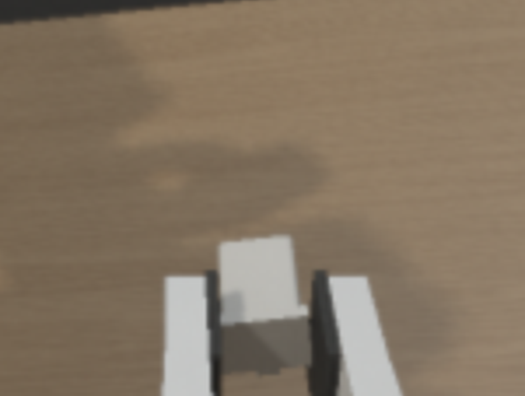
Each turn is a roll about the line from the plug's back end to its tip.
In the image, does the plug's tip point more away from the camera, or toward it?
away
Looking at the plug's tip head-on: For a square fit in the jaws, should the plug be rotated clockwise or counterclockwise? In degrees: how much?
counterclockwise, 9°
